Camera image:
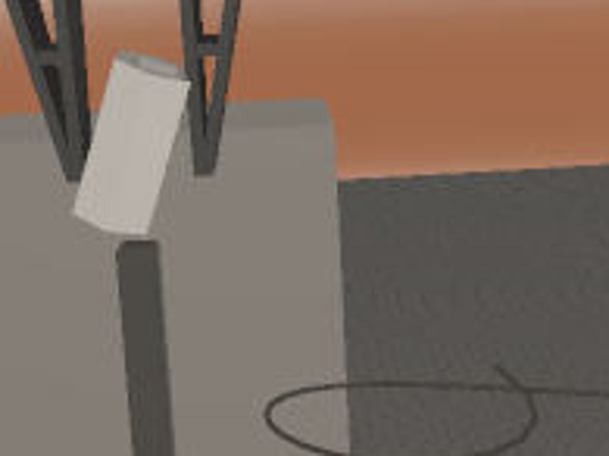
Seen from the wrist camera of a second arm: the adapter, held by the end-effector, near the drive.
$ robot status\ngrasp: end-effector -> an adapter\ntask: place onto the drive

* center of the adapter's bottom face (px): [112, 219]
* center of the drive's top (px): [137, 244]
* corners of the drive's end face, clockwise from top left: [123, 241], [156, 239], [152, 247], [118, 249]
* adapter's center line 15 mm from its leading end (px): [136, 132]
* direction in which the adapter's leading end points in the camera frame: [-0.30, 0.90, 0.31]
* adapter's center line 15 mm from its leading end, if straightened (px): [104, 126]
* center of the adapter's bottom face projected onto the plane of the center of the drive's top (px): [114, 241]
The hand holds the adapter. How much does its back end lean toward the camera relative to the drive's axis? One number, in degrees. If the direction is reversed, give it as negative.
8
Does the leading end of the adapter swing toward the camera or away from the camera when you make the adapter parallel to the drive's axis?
toward
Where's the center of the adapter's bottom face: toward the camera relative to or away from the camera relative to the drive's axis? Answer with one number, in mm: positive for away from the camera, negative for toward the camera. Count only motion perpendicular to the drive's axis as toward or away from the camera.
3
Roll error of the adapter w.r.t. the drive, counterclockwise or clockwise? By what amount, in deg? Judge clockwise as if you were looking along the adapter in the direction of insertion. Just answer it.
0°
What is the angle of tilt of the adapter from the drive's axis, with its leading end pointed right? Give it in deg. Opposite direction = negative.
-19
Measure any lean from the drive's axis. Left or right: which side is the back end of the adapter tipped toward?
Right
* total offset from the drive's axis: 5 mm
